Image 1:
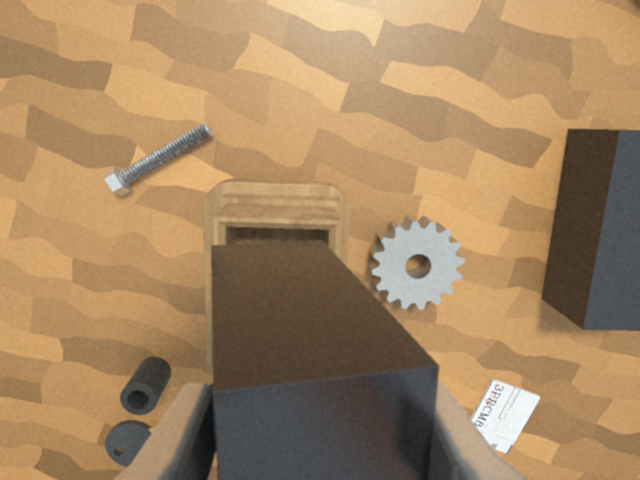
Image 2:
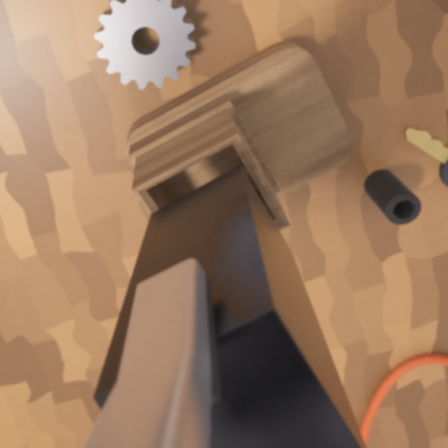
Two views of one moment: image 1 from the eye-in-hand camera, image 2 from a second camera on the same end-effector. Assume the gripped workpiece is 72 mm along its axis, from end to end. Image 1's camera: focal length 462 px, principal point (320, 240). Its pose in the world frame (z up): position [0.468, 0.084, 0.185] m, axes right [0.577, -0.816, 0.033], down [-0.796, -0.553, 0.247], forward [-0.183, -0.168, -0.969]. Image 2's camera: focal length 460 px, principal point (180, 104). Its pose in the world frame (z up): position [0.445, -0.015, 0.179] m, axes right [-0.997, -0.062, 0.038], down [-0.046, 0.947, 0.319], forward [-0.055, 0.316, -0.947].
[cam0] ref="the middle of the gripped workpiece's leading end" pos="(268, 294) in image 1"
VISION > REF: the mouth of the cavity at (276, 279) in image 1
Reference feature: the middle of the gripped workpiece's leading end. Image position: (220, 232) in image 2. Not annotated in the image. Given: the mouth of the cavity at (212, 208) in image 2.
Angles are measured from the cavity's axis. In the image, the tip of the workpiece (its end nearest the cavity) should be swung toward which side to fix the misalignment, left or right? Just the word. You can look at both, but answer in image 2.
left
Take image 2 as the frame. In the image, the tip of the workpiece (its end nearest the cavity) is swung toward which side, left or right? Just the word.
right
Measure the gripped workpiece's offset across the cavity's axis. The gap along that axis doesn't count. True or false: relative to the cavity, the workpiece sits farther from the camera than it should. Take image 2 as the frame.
True
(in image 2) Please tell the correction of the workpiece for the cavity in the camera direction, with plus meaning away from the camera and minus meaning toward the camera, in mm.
-1 mm
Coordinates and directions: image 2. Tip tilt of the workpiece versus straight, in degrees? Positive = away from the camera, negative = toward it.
+11°
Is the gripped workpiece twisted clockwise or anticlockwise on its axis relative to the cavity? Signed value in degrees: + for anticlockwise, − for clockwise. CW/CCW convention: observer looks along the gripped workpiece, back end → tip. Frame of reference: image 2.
1
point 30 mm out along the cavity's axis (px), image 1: (269, 318)
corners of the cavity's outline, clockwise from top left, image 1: (224, 227), (329, 230), (325, 327), (225, 325)
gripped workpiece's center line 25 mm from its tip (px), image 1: (281, 332)
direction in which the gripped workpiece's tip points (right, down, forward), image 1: [-0.23, -0.25, 0.94]
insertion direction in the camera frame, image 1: [-0.03, -0.25, 0.97]
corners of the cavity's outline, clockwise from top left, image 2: (145, 193), (233, 146), (277, 222), (193, 264)
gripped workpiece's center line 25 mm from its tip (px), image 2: (223, 274)
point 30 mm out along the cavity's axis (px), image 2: (224, 267)
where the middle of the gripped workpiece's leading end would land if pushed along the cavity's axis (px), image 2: (216, 210)
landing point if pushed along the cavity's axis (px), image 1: (271, 280)
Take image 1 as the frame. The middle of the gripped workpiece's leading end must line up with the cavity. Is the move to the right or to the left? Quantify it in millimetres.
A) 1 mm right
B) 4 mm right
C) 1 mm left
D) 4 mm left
A
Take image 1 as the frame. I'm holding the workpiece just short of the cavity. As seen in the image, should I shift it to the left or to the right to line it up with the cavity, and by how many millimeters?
To the right, 1 mm
